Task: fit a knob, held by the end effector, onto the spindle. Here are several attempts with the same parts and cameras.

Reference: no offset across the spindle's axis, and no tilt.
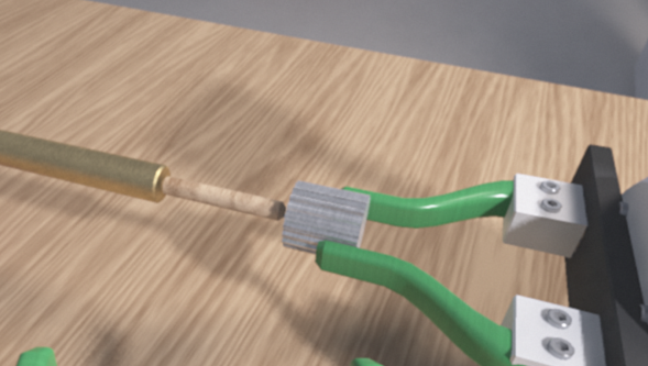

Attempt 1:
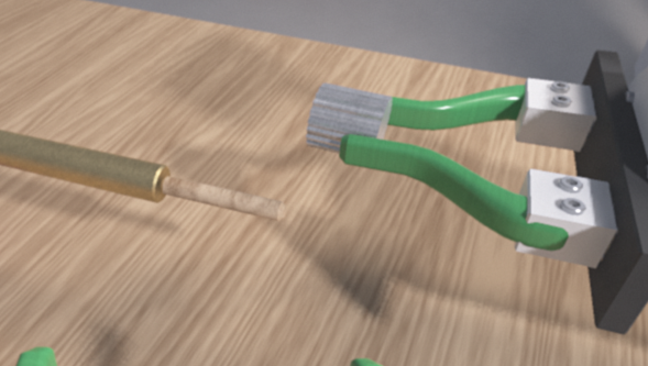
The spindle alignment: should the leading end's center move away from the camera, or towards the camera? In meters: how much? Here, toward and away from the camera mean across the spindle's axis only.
Towards, 0.0132 m
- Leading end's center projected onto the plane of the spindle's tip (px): (313, 114)

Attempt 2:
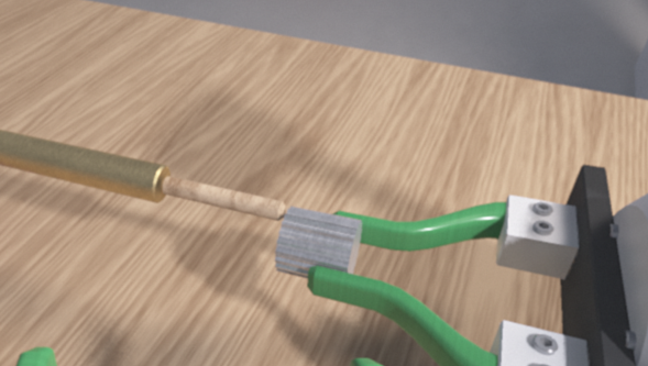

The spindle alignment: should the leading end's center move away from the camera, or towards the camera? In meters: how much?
Towards, 0.0031 m
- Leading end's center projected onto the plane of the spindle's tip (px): (280, 237)

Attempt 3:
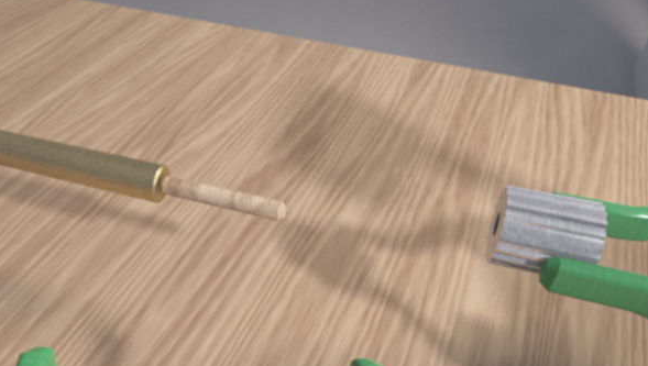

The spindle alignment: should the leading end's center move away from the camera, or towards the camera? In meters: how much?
Away, 0.0066 m
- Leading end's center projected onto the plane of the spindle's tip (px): (287, 180)

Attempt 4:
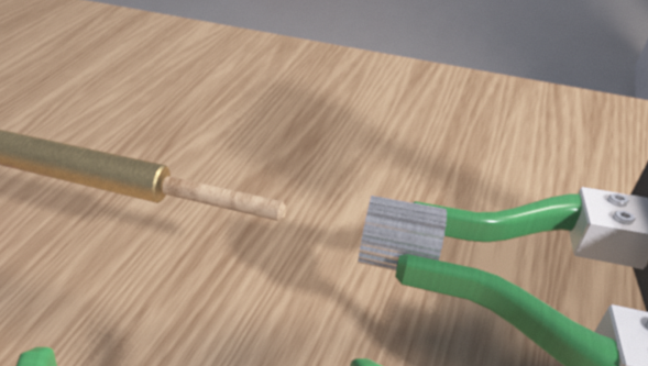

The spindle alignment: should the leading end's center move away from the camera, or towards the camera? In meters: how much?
Towards, 0.0061 m
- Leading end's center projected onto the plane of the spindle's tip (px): (288, 211)

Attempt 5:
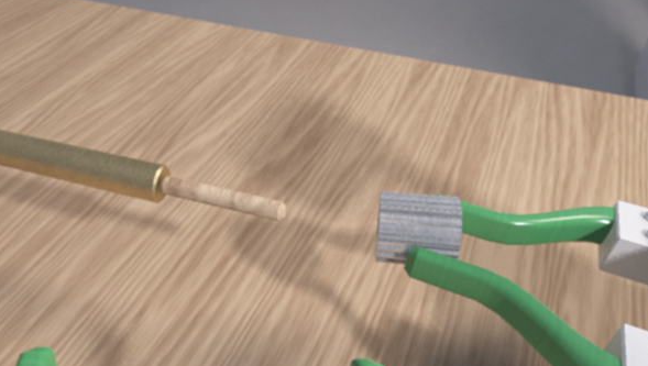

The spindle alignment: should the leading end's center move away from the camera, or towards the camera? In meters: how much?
Towards, 0.0035 m
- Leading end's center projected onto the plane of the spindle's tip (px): (288, 206)

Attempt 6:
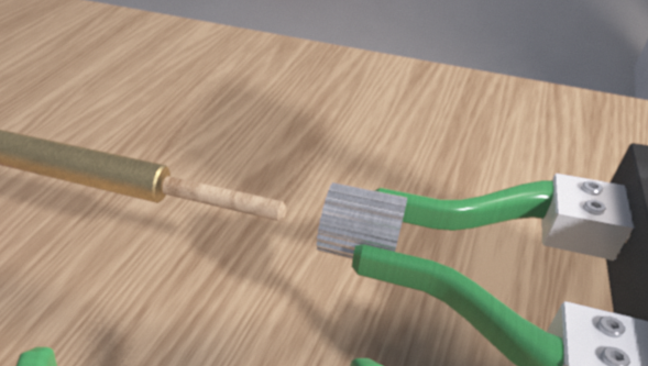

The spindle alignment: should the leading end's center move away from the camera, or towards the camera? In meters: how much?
Away, 0.0007 m
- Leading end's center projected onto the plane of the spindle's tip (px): (285, 207)
